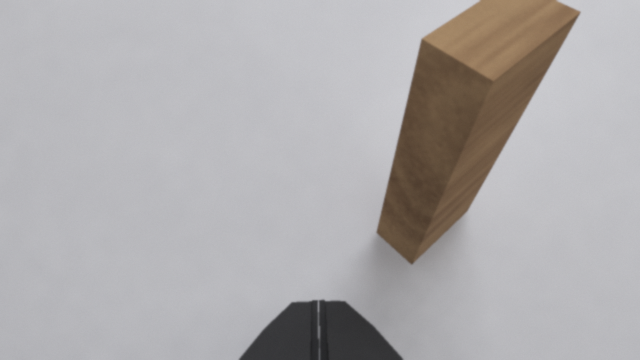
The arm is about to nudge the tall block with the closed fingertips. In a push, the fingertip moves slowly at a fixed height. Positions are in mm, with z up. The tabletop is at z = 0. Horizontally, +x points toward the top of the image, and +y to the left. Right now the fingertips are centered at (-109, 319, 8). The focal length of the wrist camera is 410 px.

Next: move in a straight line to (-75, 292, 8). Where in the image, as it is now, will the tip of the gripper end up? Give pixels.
(401, 206)

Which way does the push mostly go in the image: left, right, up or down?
up

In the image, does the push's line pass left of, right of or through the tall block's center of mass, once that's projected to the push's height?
Left of it

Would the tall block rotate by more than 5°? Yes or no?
Yes

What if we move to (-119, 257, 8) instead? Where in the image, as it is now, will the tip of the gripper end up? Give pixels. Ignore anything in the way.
(550, 345)
